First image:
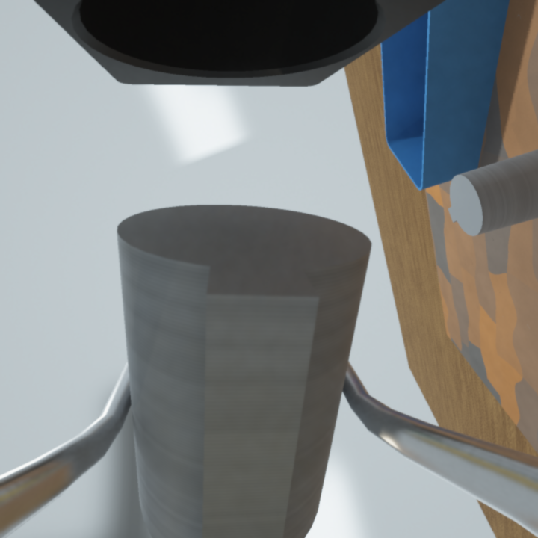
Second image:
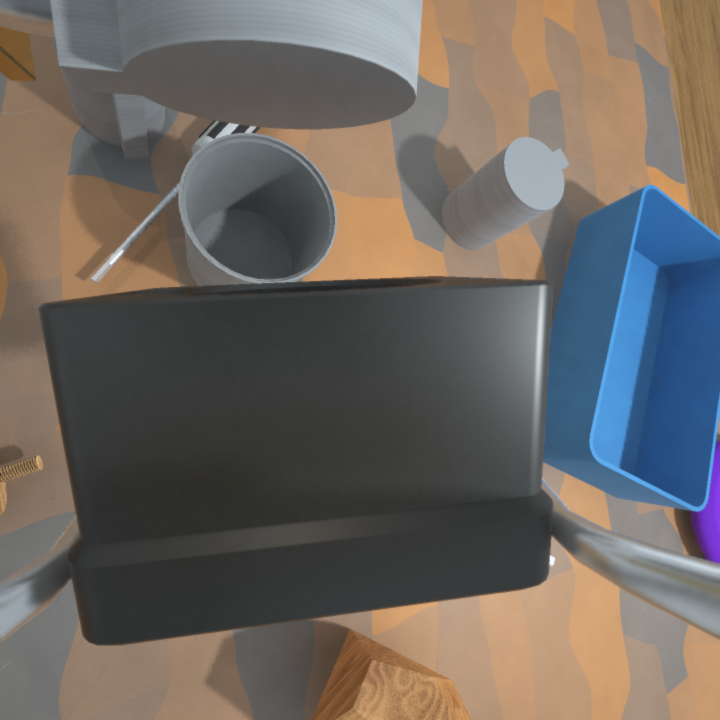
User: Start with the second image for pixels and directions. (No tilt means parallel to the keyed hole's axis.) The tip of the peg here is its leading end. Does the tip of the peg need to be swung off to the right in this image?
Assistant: Yes.
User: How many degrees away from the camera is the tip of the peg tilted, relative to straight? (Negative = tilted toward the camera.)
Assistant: 5°
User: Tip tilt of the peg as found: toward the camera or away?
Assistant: As found, the tip is tilted 5° away from the camera.
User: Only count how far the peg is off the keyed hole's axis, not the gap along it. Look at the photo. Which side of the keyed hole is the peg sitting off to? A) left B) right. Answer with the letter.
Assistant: A
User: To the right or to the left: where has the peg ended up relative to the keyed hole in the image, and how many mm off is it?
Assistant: To the left, 3 mm
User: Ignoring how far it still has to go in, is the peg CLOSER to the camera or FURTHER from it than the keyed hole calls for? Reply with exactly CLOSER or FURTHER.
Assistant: FURTHER
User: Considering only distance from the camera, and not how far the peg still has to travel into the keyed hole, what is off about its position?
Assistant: It is too far from the camera
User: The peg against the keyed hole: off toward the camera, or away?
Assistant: away
